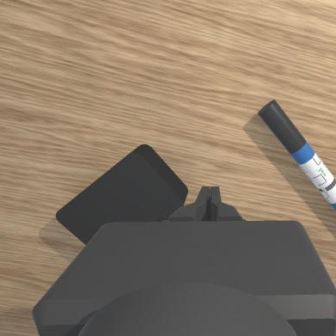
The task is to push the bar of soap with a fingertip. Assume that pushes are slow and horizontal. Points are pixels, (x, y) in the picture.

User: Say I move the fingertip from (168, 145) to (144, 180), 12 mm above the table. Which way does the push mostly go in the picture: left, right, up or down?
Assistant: down

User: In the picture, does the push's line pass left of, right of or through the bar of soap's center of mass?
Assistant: Through it

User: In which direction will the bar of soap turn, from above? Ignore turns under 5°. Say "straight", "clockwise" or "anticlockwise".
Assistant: straight
